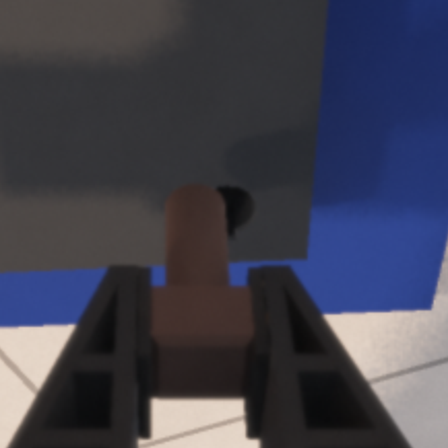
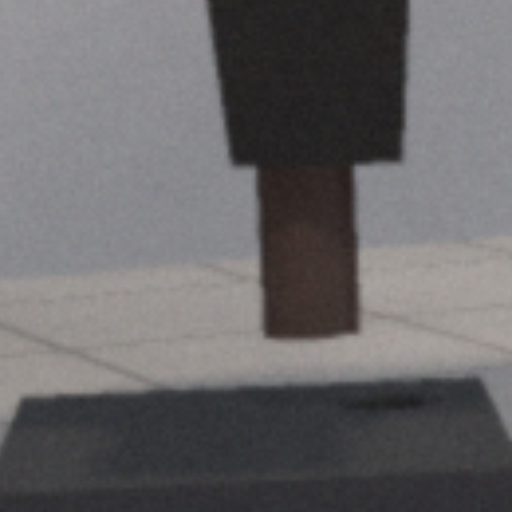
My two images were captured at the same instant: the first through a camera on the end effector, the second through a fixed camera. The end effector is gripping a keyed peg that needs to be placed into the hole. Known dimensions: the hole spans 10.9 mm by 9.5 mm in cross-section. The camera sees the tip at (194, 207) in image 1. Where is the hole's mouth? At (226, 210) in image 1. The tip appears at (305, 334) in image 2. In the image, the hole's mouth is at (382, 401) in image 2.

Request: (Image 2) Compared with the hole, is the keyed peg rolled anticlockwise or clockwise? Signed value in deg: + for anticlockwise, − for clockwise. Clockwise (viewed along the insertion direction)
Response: -3
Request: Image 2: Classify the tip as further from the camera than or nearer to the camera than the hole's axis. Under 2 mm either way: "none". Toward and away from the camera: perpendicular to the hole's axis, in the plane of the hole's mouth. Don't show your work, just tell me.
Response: nearer
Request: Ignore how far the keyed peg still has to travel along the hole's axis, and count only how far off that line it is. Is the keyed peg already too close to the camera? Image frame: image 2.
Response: Yes
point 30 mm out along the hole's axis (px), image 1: (237, 346)
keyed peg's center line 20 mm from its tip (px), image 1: (198, 301)
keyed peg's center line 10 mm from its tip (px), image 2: (301, 242)
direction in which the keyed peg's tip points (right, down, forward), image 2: [0.01, 0.98, 0.17]
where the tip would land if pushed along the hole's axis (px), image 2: (308, 413)
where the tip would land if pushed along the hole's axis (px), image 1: (193, 171)
